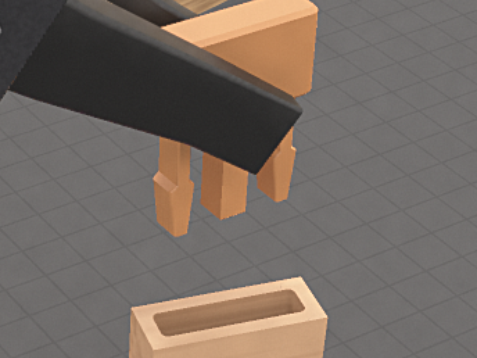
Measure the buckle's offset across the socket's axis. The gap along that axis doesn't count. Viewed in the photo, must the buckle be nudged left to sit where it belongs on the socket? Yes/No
No
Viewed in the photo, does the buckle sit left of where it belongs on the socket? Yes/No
Yes
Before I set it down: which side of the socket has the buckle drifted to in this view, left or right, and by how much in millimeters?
Left, 3.1 millimeters
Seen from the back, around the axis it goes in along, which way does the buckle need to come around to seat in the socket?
Clockwise
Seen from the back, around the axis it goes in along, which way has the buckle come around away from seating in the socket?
Counterclockwise
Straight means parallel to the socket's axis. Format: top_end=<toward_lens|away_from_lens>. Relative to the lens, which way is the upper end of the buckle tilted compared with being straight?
top_end=away_from_lens
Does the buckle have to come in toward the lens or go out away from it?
in
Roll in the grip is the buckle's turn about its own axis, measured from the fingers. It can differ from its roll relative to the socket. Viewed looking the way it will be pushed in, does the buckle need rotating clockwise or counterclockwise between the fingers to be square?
clockwise
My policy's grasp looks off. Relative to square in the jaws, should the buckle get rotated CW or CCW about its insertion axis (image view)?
CW
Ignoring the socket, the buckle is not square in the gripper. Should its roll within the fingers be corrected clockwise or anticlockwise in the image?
Clockwise
